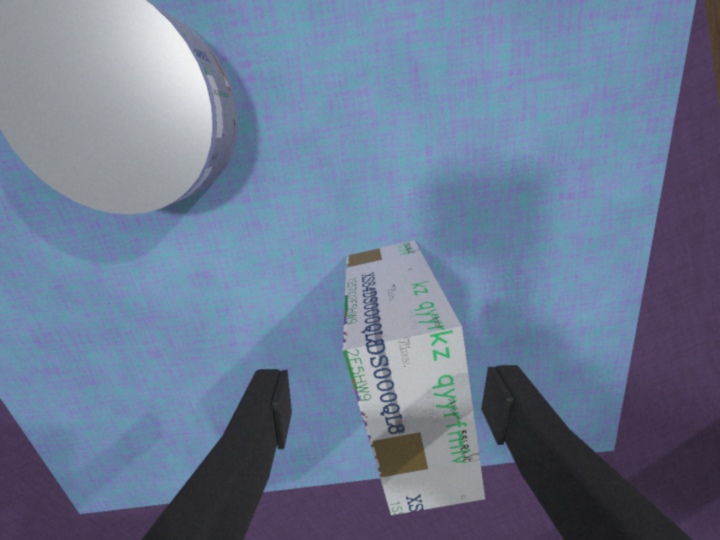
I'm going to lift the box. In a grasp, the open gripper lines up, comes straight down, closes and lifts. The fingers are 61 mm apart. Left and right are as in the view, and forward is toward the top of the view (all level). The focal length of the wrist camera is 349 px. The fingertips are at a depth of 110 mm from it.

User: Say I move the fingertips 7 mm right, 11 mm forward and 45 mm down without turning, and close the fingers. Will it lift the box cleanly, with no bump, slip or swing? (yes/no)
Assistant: yes
